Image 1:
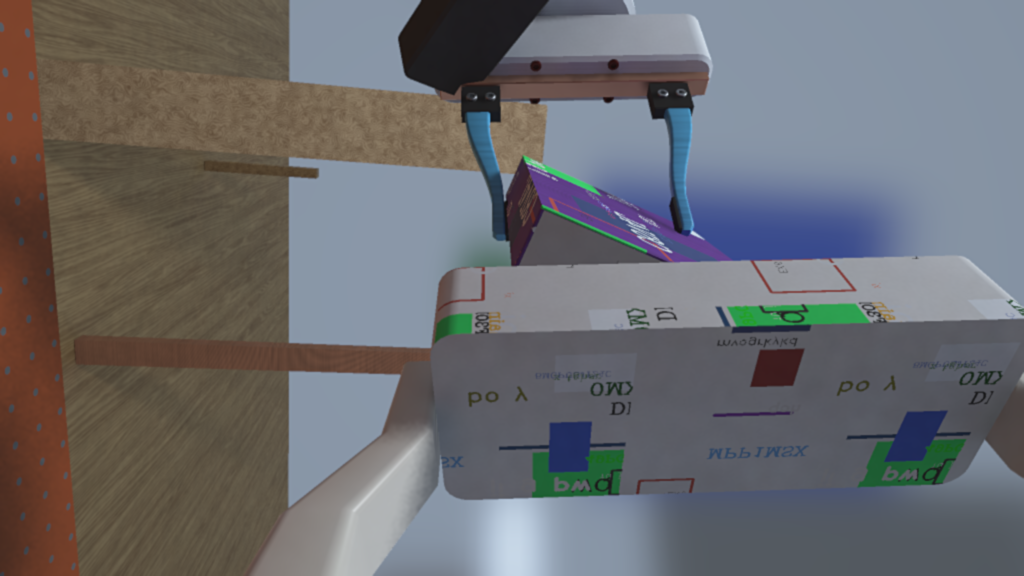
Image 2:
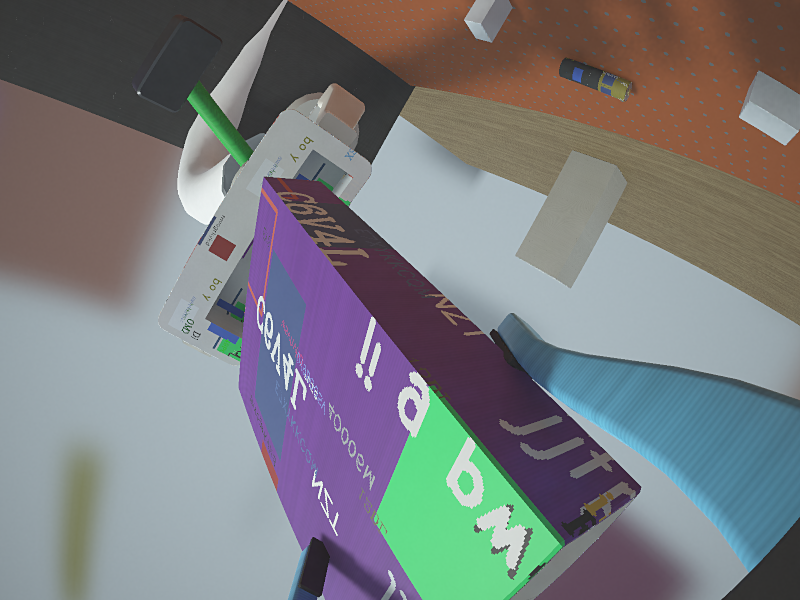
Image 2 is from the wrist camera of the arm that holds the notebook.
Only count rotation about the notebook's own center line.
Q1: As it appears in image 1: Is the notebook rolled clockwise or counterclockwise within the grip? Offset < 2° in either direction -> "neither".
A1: Clockwise
